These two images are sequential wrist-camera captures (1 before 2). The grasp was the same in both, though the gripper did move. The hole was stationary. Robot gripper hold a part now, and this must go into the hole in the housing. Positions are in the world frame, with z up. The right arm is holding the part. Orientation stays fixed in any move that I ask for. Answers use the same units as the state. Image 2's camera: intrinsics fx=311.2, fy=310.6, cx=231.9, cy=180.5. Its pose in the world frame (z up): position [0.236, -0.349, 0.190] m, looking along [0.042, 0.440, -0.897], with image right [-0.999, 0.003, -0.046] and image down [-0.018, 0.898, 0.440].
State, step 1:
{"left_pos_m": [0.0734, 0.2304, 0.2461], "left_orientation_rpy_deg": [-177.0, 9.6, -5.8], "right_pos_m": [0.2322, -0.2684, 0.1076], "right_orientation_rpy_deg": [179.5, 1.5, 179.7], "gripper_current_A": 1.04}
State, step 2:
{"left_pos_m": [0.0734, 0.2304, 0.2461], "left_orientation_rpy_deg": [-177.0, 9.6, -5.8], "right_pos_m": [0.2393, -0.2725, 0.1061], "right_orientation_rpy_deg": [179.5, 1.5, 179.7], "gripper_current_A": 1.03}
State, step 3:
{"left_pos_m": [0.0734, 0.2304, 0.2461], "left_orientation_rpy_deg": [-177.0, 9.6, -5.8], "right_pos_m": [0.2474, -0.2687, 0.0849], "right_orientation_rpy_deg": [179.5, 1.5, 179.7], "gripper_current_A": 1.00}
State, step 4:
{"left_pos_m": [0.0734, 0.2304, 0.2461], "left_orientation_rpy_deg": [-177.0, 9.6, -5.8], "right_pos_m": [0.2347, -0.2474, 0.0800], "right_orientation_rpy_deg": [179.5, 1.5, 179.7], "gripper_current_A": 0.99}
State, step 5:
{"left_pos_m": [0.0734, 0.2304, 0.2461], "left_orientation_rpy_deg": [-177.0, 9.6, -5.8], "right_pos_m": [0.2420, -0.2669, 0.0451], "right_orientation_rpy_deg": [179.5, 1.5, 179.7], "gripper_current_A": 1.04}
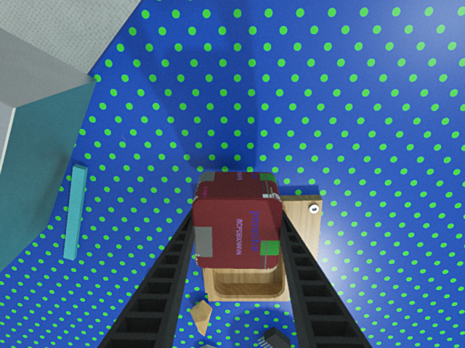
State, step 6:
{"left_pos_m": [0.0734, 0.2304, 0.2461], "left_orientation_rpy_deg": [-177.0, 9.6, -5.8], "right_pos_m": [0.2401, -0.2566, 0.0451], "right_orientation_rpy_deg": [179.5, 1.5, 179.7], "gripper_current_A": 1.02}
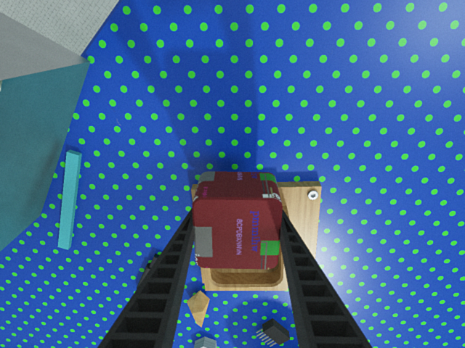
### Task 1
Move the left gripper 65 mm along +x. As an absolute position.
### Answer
[0.1384, 0.2304, 0.2461]

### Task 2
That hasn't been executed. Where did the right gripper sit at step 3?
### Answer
[0.2474, -0.2687, 0.0849]

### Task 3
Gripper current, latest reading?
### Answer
1.02 A

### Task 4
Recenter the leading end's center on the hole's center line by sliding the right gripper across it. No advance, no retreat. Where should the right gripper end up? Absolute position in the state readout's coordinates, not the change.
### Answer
[0.2350, -0.2126, 0.0451]
